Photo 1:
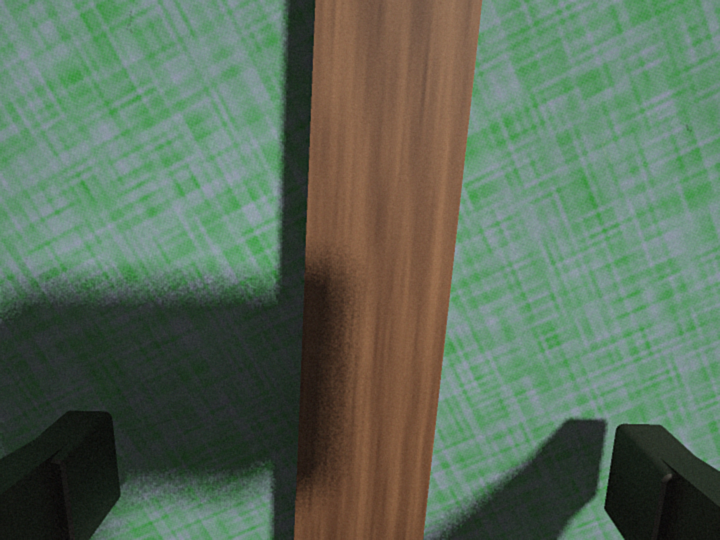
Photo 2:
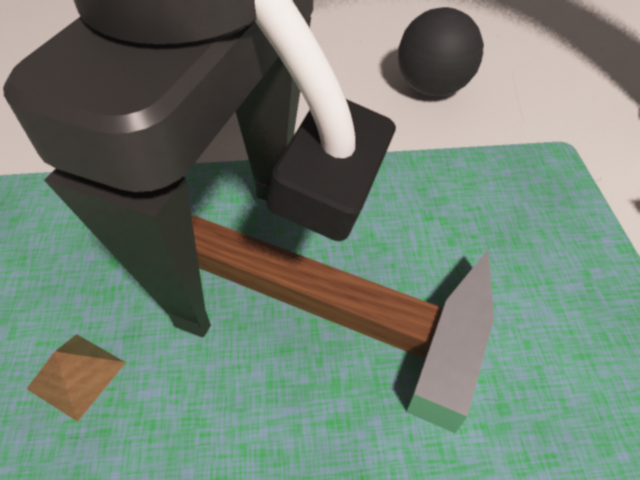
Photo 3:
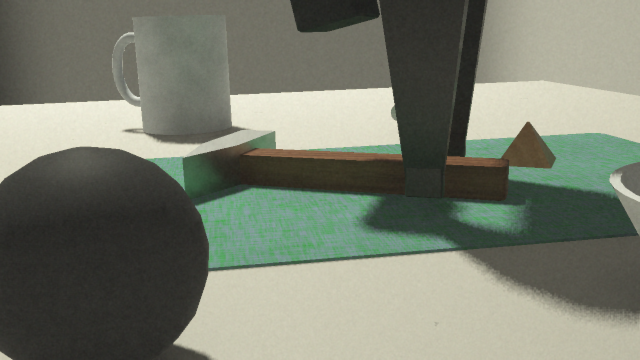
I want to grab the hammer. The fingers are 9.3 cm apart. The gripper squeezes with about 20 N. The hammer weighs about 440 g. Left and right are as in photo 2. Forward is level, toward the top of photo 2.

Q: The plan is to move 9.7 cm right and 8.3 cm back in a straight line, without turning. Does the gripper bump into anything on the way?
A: Yes.
